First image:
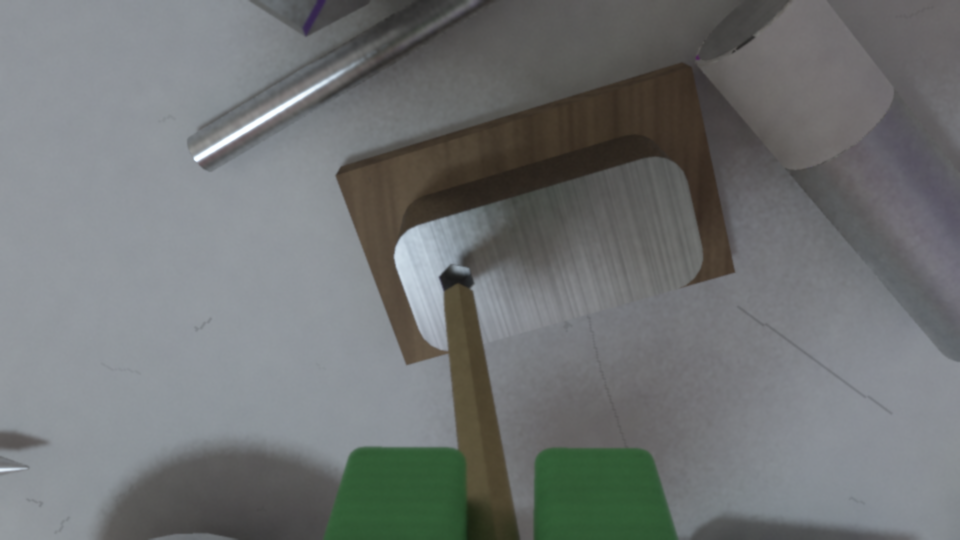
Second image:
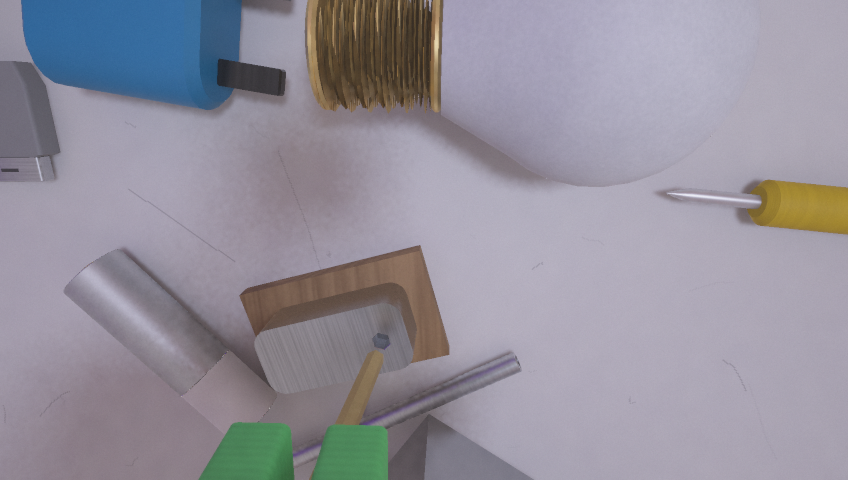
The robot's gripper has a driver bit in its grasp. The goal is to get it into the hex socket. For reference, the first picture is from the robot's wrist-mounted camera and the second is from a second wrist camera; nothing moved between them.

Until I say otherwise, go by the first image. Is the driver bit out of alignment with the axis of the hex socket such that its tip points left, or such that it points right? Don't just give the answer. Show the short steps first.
Tip at [458, 298]
30 mm back along its center line: [475, 418]
If it were straight, that would be at [455, 415]
The difference has a component of 19.7 px right
At about 10.11 px/mm, that's 19.7 / 10.11 = 1.9 mm
Its tail end leans asin(1.9 / 30) = 4° that way, so its tip points left
Answer: left

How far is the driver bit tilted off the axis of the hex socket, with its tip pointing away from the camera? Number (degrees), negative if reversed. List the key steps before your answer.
Tip at [458, 298]
30 mm back along its center line: [475, 418]
If it were straight, that would be at [455, 415]
The difference has a component of 2.6 px farther from the camera
At about 8.84 px/mm, that's 2.6 / 8.84 = 0.3 mm
Its tail end leans asin(0.3 / 30) = 1° that way, so its tip points closer to the camera
Answer: -1

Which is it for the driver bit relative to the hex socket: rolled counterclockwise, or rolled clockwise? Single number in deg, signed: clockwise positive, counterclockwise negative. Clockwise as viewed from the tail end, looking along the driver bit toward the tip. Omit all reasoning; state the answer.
16
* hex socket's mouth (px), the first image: [456, 280]
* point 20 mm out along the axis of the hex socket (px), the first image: [455, 342]
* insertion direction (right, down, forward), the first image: [-0.02, -0.35, 0.94]
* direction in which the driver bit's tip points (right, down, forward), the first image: [-0.08, -0.36, 0.93]
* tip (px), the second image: [375, 357]
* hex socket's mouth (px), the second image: [381, 341]
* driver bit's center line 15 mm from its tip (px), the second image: [361, 390]
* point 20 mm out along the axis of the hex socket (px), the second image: [368, 383]
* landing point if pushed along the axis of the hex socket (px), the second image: [380, 342]
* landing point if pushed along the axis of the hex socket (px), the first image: [458, 277]

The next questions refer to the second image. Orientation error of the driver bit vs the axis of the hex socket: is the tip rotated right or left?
right
